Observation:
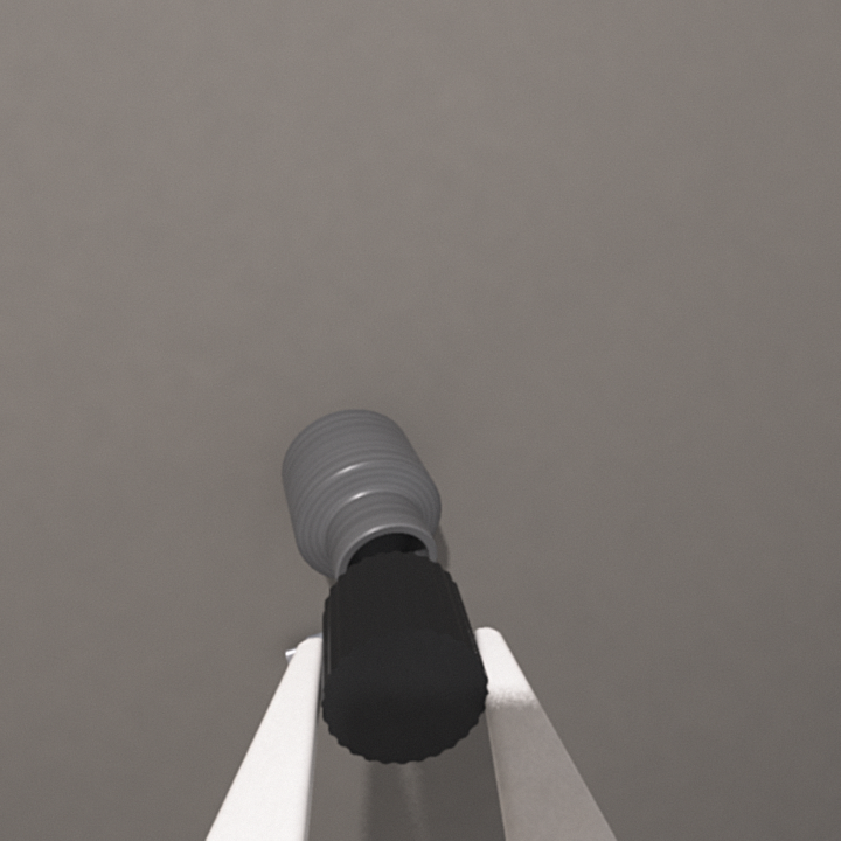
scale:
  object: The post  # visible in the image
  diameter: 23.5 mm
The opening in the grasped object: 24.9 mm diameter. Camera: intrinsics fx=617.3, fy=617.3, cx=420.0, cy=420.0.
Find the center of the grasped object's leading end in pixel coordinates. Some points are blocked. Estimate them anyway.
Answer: x=393, y=612
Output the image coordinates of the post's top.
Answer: x=388, y=567
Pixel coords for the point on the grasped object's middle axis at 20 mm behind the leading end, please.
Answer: x=404, y=682
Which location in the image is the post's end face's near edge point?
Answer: x=374, y=531
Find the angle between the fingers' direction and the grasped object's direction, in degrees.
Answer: 13°
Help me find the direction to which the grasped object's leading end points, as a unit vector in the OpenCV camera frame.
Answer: [-0.14, -0.32, 0.94]
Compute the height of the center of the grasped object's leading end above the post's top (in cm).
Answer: 1.27 cm
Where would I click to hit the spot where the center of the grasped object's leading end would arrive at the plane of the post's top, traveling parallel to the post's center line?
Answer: x=377, y=570
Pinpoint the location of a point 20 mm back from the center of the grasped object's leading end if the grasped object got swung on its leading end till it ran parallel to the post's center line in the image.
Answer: x=423, y=694
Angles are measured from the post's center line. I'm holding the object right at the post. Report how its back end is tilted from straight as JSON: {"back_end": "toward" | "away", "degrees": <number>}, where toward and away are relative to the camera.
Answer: {"back_end": "toward", "degrees": 13}
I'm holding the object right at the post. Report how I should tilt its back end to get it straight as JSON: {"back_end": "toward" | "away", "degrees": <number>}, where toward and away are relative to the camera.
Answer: {"back_end": "away", "degrees": 13}
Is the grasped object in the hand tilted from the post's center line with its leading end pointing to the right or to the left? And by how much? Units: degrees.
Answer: Right, 7°
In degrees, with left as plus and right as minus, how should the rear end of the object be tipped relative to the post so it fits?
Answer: -7°
